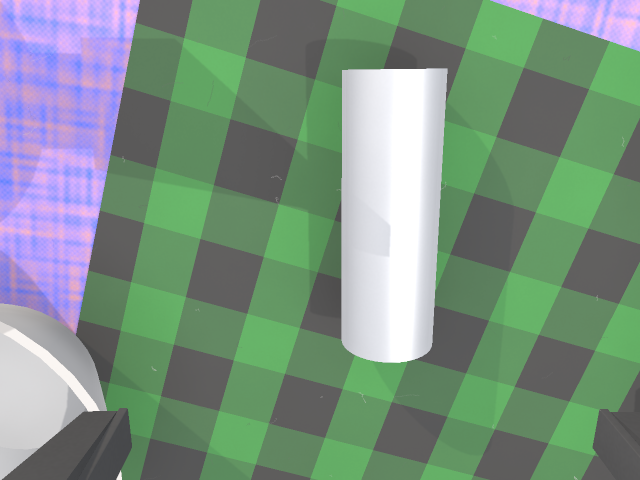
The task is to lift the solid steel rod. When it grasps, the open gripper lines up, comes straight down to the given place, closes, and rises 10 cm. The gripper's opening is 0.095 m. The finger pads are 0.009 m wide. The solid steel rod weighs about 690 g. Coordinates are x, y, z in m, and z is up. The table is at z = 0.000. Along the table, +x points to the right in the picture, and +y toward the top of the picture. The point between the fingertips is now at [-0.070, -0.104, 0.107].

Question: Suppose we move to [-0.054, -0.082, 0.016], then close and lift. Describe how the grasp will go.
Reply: It's held firmly, and lifts cleanly.

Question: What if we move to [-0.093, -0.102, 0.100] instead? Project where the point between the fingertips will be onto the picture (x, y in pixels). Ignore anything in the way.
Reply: [254, 398]
